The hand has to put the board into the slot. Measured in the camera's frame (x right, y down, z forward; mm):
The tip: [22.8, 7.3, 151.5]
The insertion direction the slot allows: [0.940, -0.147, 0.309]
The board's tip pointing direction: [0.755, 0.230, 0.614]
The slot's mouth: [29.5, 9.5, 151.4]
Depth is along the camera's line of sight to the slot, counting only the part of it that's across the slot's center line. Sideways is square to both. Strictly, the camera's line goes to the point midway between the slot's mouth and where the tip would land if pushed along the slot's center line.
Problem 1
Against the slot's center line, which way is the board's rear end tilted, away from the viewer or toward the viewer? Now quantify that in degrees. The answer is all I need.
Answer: Toward, 25°

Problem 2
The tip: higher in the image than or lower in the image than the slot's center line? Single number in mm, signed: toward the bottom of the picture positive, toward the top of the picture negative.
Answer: -3.4

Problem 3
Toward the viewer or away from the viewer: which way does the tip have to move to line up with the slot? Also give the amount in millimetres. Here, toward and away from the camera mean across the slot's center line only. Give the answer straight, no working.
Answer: Toward, 1.8 mm

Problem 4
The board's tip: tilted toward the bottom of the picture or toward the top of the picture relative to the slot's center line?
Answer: Down
